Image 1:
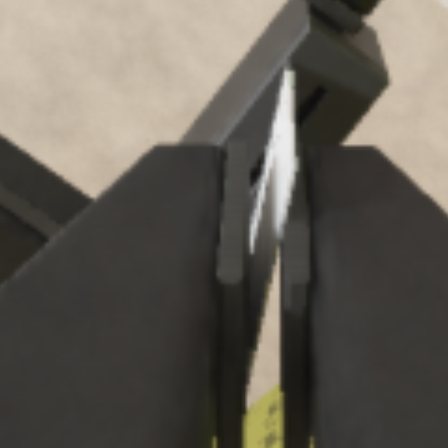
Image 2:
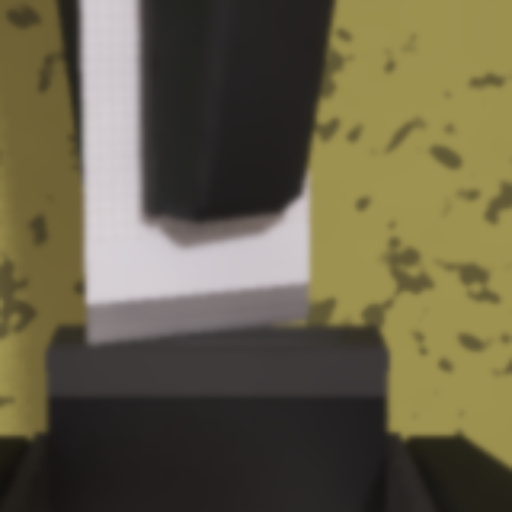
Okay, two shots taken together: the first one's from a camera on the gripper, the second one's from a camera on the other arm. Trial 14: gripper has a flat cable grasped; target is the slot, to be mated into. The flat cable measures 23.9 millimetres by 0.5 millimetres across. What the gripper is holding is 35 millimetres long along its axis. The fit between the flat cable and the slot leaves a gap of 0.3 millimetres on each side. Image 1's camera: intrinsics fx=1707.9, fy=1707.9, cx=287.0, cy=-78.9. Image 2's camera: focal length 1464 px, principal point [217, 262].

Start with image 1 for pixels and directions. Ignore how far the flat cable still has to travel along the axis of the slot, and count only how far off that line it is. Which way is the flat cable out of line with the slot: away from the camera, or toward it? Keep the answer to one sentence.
It is out of line toward the camera.
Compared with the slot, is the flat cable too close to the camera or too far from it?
Too close
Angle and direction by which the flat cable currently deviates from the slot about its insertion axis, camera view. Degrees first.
25° counterclockwise
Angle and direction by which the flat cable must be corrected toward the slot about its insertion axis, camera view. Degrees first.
25° clockwise
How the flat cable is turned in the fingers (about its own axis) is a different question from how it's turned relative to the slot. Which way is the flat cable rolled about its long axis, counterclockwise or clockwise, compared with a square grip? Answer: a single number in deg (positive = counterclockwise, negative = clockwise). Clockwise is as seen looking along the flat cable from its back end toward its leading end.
-11
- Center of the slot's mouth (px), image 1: [244, 189]
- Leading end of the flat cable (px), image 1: [262, 182]
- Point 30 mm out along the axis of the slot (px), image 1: [239, 306]
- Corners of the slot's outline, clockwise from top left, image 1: [318, 86], [327, 92], [172, 291], [163, 285]
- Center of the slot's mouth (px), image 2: [217, 335]
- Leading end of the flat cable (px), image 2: [200, 331]
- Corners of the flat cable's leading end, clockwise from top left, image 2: [91, 342], [301, 319], [303, 320], [93, 344]
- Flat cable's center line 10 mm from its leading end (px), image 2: [200, 232]
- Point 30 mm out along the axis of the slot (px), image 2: [217, 27]
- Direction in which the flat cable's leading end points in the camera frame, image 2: [0.00, 0.98, 0.19]
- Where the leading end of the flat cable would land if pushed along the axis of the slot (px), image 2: [200, 332]
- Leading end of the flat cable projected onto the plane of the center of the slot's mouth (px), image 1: [262, 181]
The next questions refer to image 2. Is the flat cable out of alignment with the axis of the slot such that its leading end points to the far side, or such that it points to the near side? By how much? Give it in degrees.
0°
